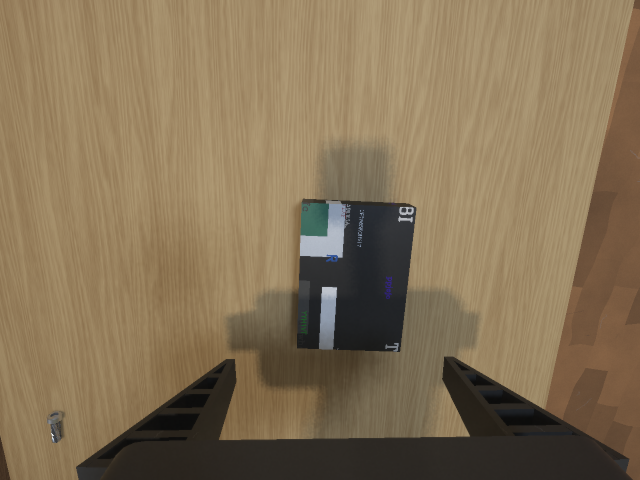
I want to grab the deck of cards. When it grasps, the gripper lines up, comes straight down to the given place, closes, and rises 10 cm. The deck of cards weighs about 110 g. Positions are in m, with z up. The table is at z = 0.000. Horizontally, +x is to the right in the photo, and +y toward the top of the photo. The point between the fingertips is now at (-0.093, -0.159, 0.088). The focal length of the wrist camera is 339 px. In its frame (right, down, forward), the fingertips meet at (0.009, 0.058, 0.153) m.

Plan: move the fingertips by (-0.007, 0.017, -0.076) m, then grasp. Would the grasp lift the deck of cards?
No

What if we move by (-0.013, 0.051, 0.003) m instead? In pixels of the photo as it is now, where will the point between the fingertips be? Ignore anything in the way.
(309, 263)

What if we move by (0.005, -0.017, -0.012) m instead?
(346, 384)

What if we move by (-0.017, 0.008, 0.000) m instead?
(302, 353)

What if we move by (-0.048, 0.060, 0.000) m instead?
(224, 240)
